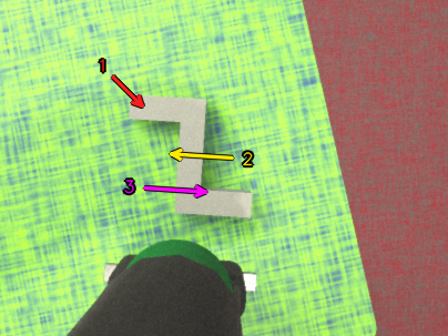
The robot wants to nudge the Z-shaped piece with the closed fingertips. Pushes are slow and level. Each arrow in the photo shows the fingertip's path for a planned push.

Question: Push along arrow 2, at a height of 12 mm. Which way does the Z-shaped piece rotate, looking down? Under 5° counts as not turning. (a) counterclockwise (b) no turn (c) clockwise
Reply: b
